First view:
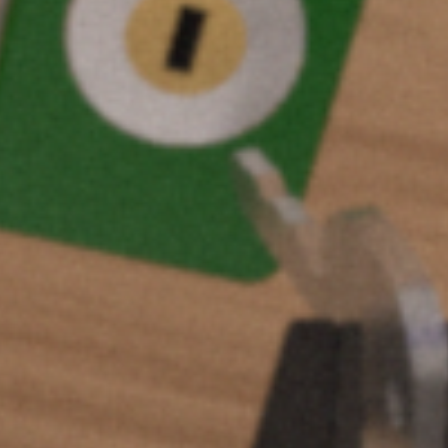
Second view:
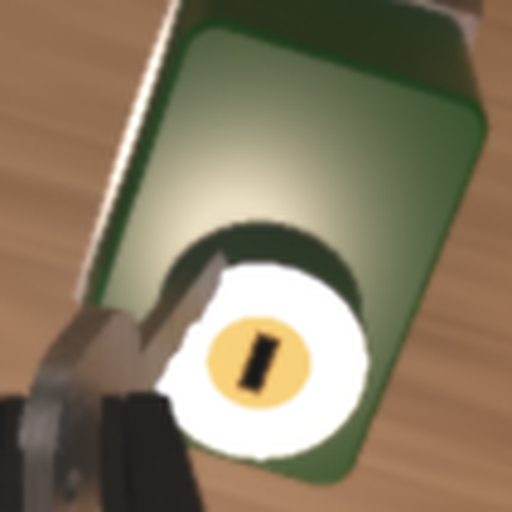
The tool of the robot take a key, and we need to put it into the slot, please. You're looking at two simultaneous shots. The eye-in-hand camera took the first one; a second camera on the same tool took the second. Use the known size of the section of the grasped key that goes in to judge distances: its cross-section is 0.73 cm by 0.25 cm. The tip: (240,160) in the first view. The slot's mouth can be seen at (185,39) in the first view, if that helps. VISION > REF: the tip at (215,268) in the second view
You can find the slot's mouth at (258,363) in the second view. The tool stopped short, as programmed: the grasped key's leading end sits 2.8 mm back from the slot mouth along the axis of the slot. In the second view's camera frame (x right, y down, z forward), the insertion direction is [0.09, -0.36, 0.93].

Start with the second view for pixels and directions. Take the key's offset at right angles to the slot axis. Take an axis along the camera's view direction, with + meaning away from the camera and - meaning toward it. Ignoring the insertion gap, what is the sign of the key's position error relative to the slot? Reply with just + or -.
-

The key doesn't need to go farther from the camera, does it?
Yes, it does.

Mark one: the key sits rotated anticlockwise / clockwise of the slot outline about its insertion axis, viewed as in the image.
anticlockwise
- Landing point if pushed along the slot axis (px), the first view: (240,149)
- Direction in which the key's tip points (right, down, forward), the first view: [-0.35, -0.38, 0.86]

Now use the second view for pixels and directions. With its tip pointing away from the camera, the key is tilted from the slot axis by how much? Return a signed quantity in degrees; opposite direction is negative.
-1
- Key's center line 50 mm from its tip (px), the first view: (399,382)

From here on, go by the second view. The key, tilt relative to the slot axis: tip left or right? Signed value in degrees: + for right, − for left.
+15

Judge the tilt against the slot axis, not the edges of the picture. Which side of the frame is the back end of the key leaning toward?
Left
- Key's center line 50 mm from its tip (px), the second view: (66,469)
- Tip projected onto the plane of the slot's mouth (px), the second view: (216,258)
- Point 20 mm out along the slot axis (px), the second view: (258,443)
